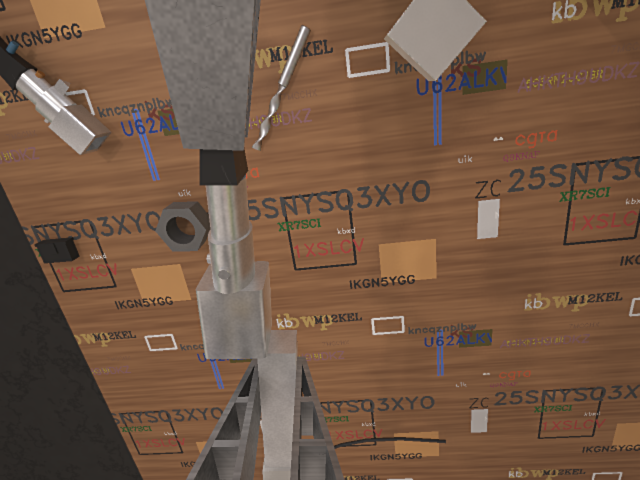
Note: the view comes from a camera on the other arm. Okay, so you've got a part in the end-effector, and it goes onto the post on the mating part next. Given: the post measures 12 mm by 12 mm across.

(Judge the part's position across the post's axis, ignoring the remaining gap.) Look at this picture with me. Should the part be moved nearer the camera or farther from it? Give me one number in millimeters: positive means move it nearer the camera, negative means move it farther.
+2.7 mm
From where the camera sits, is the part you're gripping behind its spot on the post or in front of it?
Behind
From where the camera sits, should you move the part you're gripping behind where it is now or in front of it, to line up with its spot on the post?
In front
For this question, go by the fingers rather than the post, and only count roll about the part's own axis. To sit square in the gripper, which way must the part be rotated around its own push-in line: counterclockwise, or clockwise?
It must be rotated counterclockwise, by 6 degrees.
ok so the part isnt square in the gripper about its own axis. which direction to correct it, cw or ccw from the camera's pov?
ccw
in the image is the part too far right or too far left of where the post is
too far left
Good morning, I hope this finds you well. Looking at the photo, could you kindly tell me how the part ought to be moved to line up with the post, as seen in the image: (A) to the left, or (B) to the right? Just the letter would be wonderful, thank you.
B
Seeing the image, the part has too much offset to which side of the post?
The left
